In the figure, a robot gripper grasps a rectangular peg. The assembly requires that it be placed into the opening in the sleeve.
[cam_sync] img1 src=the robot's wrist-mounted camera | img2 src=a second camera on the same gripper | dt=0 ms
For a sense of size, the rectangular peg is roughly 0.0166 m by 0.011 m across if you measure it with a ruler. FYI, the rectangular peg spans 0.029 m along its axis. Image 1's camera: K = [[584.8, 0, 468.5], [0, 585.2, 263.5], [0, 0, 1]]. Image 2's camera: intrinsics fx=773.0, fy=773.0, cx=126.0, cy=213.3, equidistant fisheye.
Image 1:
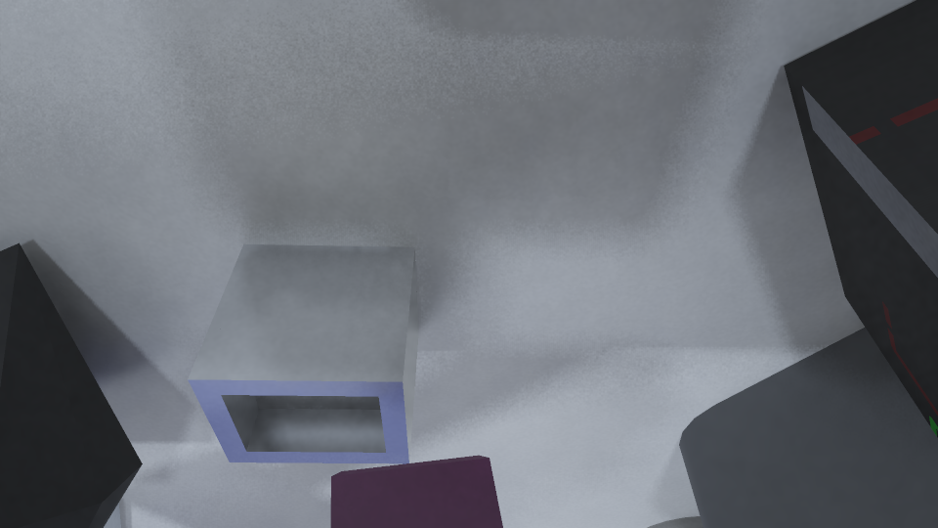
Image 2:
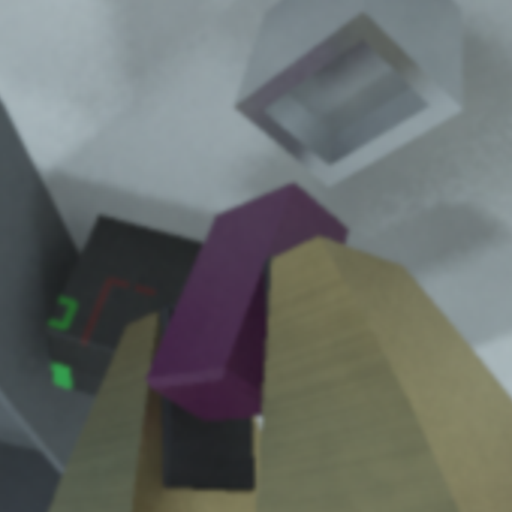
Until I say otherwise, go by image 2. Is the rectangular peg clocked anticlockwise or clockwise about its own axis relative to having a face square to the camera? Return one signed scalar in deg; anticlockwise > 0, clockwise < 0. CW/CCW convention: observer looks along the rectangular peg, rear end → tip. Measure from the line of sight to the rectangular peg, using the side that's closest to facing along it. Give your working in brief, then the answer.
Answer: Across its tip, its midline runs from (259, 197) to (304, 234)
Square to the camera, that would run from (251, 205) to (313, 227)
So it's rolled about 33° clockwise
Answer: -33
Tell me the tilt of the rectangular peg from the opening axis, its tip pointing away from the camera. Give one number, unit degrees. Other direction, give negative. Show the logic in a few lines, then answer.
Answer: If it were straight, the rectangular peg would be seen about 50° from end-on
It's seen about 57° from end-on
Its rear end leans 57 - 50 = 7° further from the camera, so its tip points nearer to the camera
Answer: -7
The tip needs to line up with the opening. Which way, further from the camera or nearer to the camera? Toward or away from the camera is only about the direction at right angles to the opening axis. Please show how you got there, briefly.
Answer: Image 2: tip at (282, 216), opening at (345, 107)
Image 1: tip at (411, 483), opening at (308, 425)
Let g be the gap along the axis, d the offset away from image 2's camera, and s the offset to the right in image 2
s ≈ -5.2 mm
In image 2 it looks 16.4 mm out along the axis: 0.65 g + 0.76 d + 0.03 s = 16.4
In image 1 it looks 4.5 mm out along the axis: 0.86 g - 0.4 d - 0.31 s = 4.5
Solving: g = 9.7 mm, d = 13.5 mm
Answer: nearer
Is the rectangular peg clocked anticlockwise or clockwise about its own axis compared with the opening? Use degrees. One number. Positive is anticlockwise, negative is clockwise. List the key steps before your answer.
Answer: Across its tip, its midline runs from (259, 197) to (304, 234)
Matched to the opening, that would run from (258, 197) to (305, 234)
So it's rolled about 1° clockwise
Answer: -1
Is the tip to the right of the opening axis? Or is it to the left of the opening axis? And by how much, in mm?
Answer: 5.2 mm left
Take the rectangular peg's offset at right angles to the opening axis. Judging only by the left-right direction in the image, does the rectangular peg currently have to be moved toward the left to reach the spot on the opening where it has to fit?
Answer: No
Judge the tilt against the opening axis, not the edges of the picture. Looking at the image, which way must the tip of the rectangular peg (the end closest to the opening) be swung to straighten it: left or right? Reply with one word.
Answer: left
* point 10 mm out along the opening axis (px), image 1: (292, 501)
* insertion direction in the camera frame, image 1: [-0.01, -0.68, 0.73]
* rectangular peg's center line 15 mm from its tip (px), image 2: (249, 307)
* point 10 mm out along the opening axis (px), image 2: (335, 159)
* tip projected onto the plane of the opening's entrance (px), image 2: (294, 168)
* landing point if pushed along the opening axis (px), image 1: (416, 409)
